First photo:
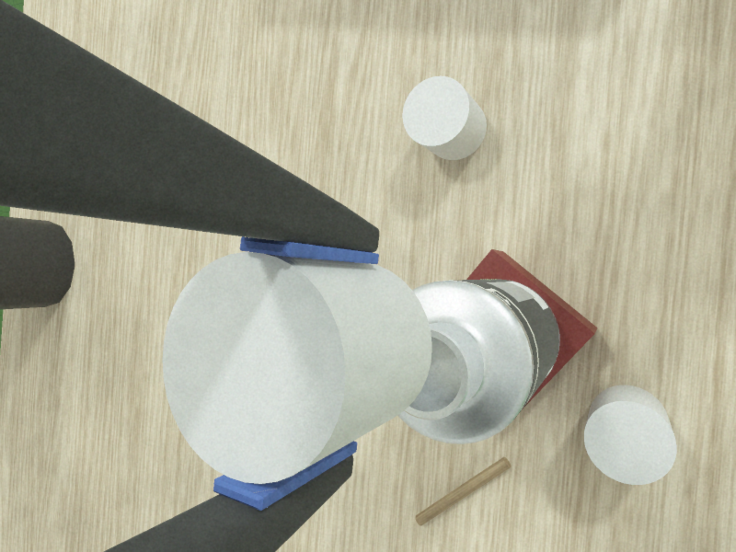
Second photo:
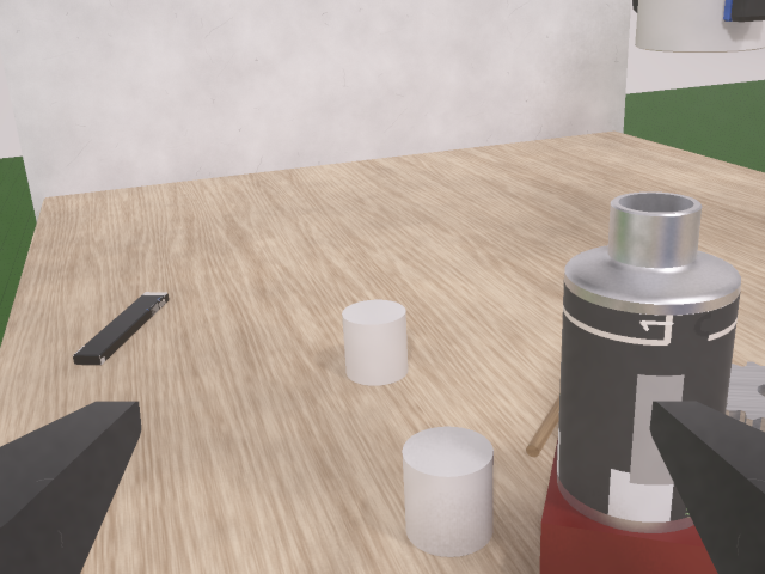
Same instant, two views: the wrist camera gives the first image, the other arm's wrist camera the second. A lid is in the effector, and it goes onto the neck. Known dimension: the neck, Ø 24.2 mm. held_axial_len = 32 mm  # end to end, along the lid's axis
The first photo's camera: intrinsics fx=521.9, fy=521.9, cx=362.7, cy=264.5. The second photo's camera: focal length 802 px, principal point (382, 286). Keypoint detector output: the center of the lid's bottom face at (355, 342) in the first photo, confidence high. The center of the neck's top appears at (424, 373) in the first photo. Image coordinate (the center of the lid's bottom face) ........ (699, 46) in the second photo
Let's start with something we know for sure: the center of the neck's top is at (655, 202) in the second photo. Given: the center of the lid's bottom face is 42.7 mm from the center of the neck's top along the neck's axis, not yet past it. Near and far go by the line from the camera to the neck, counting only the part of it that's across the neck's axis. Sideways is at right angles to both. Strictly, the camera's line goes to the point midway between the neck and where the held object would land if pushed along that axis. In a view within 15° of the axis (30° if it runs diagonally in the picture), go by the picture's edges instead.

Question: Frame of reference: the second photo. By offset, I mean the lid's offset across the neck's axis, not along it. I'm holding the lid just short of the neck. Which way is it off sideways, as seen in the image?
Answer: Right.

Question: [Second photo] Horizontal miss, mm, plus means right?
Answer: 7.6 mm

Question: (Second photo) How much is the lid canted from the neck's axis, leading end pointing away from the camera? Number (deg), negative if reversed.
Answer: +1

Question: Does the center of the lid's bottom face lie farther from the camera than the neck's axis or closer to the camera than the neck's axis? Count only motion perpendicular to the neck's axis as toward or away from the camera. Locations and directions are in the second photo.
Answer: closer
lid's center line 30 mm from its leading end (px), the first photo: (253, 364)
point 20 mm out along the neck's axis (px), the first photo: (394, 388)
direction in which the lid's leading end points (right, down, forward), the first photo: [0.45, 0.04, 0.89]
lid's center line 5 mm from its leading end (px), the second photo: (702, 24)
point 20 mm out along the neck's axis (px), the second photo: (661, 130)
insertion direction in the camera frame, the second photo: [0.05, 0.93, 0.36]
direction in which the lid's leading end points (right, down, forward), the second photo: [0.04, 0.93, 0.38]
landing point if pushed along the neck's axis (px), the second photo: (684, 214)
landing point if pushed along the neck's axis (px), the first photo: (430, 323)

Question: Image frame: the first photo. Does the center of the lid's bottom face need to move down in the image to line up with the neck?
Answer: yes

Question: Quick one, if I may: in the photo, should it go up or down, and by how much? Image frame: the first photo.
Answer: Down, 11.4 mm
